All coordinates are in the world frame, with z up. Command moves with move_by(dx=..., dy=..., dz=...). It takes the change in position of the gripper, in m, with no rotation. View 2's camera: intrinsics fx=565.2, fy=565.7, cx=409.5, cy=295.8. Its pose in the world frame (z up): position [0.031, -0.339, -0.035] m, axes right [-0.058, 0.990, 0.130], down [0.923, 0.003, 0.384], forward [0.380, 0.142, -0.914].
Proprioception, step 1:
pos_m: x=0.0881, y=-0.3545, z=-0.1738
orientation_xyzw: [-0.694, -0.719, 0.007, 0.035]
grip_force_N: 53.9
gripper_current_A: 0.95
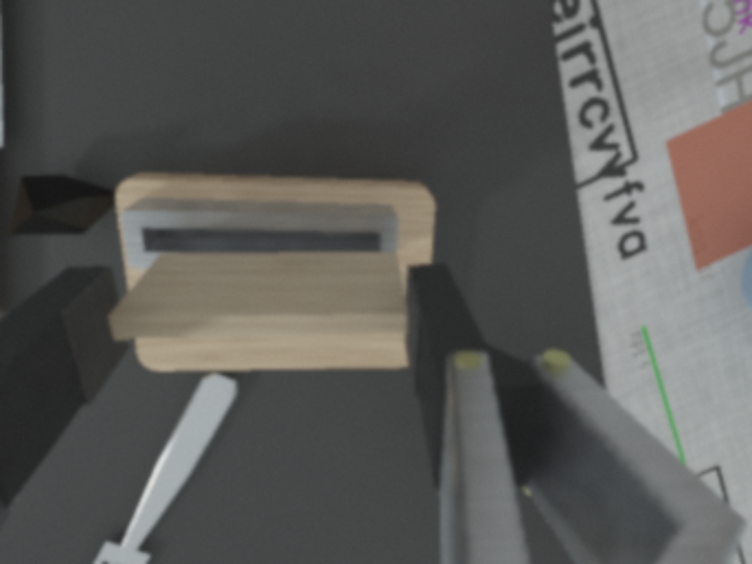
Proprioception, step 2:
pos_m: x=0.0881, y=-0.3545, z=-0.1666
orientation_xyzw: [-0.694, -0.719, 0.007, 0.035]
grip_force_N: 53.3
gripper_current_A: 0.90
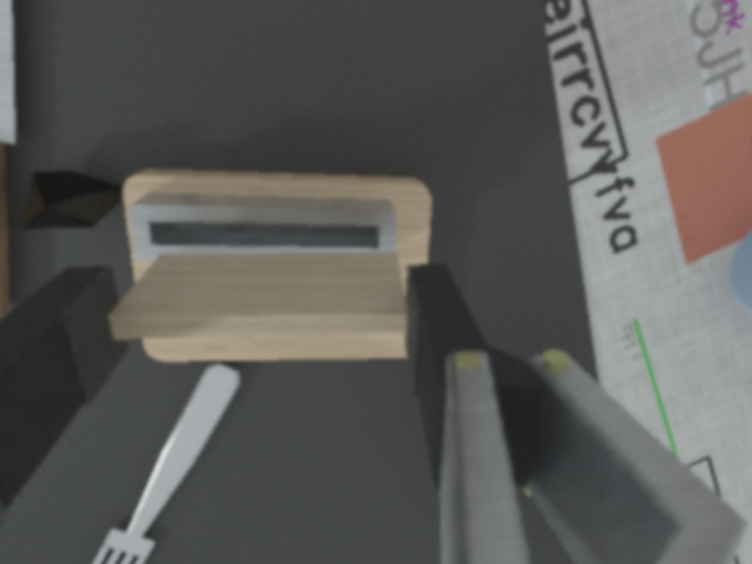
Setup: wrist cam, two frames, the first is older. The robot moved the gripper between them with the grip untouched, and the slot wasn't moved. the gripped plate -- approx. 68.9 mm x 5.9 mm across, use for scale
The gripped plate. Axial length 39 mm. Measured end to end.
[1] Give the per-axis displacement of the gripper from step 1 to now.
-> x=0.0000, y=0.0000, z=0.0072

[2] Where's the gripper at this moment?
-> x=0.0881, y=-0.3545, z=-0.1666

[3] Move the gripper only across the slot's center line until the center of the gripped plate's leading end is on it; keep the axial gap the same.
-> move_by(dx=-0.0043, dy=-0.0051, dz=0.0000)

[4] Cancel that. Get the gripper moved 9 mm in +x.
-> move_by(dx=0.0090, dy=0.0000, dz=0.0000)

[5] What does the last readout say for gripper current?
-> 0.90 A
